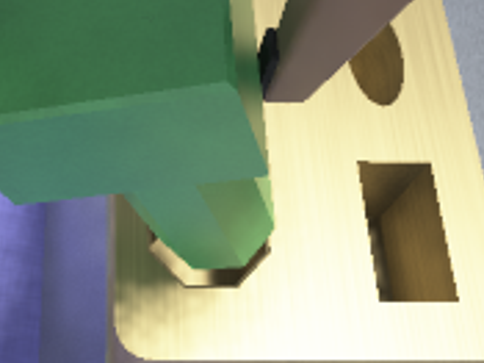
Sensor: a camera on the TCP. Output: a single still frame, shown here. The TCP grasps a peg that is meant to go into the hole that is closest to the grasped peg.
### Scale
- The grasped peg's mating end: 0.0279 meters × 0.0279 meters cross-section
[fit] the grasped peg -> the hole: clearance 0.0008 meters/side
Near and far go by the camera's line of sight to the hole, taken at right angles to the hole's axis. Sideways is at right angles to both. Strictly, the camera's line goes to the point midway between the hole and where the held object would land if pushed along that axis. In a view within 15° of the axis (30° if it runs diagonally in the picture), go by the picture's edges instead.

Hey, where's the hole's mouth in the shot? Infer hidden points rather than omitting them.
(208, 227)
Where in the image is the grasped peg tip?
(216, 212)
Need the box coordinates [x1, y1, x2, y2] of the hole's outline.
[150, 173, 266, 284]
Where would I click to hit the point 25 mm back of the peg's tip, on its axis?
(193, 173)
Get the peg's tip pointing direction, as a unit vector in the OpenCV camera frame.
[0.29, 0.50, 0.82]
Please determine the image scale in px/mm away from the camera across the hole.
3.7
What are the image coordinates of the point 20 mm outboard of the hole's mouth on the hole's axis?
(218, 200)
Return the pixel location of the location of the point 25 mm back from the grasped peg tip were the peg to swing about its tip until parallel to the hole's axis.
(231, 173)
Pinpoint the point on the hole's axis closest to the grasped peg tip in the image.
(216, 205)
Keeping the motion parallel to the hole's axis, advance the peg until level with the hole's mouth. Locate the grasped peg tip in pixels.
(208, 233)
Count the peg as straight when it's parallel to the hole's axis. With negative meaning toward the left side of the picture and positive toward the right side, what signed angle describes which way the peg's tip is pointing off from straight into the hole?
+18°
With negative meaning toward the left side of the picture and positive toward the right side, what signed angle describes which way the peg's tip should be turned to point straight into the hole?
-18°
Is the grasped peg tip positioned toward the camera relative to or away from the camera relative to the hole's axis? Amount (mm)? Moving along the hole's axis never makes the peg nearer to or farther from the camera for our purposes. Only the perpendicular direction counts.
2 mm toward
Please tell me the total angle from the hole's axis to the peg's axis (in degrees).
19
